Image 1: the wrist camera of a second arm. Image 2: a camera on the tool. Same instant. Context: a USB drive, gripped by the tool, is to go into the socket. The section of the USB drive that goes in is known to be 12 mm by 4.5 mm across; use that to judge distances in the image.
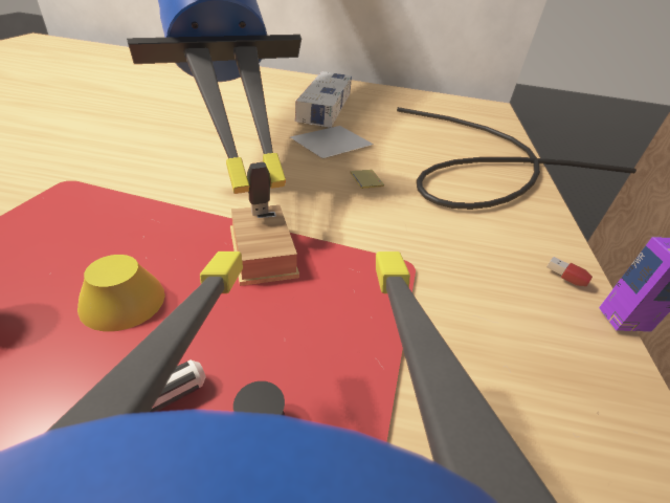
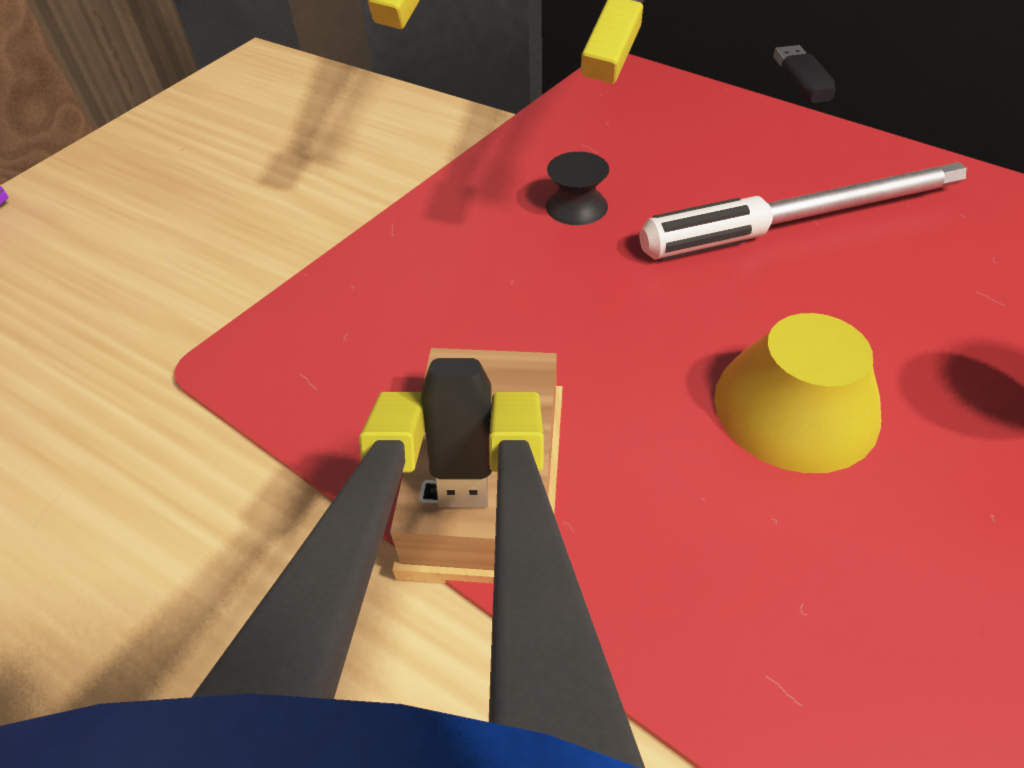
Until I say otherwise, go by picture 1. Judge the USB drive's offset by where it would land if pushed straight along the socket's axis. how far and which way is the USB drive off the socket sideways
4 mm left
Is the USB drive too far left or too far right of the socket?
left
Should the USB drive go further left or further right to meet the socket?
right
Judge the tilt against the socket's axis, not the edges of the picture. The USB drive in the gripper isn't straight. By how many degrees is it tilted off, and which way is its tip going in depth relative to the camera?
9°, tip away from the camera
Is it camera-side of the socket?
No.
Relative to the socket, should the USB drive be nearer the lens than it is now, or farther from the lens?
Nearer
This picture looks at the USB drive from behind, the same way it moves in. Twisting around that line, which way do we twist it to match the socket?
Clockwise.
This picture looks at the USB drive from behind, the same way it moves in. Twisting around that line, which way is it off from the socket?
Counterclockwise.
